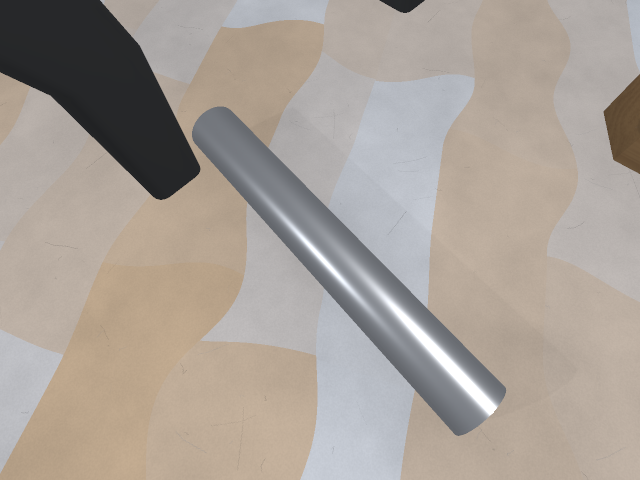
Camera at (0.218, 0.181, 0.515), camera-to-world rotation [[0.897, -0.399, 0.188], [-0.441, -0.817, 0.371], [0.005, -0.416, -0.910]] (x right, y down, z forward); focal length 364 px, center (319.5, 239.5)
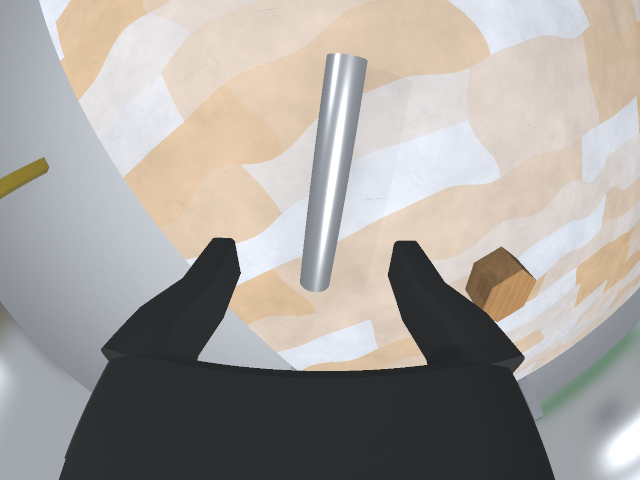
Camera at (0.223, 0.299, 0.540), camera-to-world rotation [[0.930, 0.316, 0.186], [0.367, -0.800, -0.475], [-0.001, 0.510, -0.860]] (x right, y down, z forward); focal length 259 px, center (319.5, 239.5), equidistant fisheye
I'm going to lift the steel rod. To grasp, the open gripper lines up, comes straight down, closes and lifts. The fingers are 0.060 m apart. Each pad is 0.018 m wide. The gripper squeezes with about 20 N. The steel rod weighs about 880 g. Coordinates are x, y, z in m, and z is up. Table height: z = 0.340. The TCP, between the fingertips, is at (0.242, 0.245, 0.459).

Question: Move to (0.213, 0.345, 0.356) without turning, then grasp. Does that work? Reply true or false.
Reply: false
